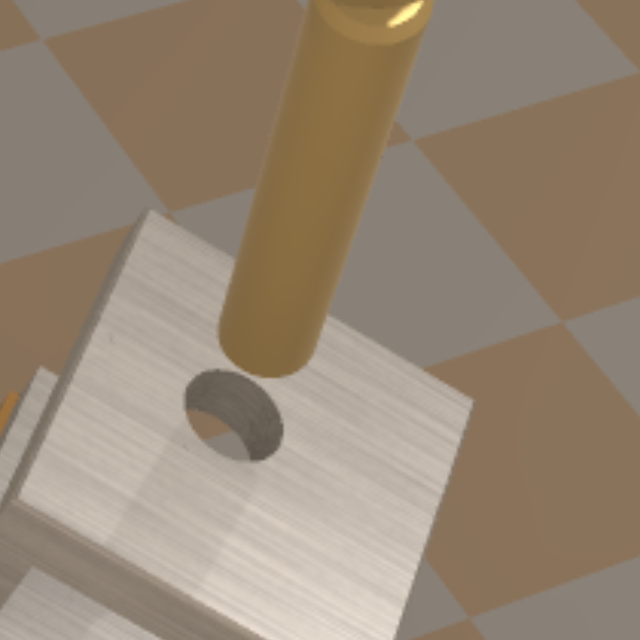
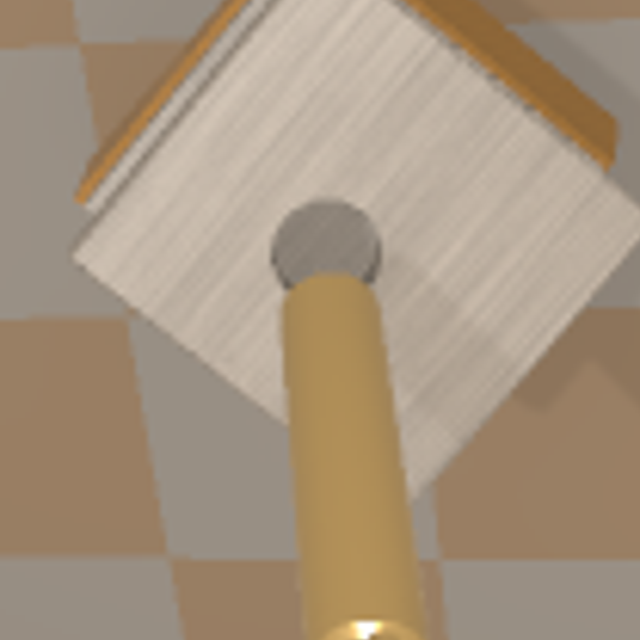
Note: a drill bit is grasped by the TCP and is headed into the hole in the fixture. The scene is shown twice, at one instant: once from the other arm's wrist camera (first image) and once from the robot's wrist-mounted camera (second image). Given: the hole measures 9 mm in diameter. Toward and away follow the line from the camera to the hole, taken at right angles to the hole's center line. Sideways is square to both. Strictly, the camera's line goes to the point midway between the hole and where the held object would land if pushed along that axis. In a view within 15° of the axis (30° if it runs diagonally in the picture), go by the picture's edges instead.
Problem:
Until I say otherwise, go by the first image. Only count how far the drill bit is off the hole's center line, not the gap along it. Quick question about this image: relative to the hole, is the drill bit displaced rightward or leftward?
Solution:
It's displaced leftward.
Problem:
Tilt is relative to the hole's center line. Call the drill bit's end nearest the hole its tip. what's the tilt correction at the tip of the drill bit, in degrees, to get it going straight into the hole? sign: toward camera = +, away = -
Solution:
+16°
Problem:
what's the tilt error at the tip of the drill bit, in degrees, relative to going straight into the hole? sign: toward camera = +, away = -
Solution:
-16°
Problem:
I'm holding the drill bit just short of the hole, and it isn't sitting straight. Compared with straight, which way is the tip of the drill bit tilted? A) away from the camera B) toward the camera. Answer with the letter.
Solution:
A
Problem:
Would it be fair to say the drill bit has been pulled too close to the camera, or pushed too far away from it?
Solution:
pulled
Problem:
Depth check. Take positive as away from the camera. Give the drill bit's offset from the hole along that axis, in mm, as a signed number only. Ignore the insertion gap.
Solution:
-1.7
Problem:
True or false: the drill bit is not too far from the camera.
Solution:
True
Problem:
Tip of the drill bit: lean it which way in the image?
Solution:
Left
